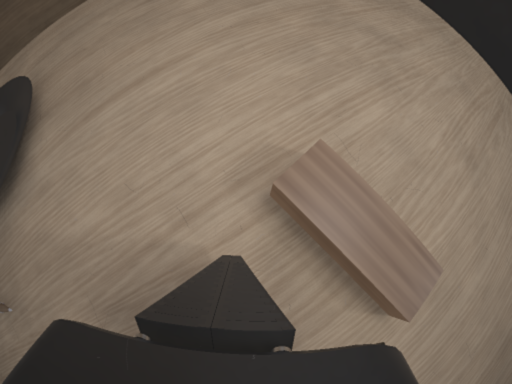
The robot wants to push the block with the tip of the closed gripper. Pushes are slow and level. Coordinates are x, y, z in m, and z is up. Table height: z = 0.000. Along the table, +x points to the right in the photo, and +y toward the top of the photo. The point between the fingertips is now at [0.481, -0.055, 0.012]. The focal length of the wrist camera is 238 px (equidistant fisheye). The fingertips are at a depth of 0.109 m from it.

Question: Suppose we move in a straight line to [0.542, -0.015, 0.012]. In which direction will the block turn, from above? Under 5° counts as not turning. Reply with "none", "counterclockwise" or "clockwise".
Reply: clockwise

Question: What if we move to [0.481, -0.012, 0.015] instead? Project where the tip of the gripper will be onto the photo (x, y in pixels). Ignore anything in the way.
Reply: [234, 181]

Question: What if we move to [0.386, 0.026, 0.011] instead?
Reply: [98, 130]

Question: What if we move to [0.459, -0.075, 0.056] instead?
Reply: [152, 328]

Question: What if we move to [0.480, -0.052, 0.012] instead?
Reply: [231, 261]
